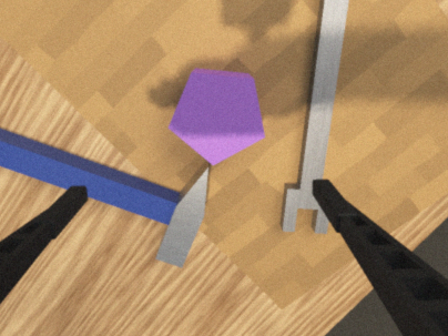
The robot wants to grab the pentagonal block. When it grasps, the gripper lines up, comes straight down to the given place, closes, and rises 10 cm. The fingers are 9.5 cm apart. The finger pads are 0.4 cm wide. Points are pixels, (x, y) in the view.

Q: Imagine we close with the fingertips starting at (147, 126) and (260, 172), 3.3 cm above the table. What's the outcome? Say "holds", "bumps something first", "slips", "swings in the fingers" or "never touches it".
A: slips
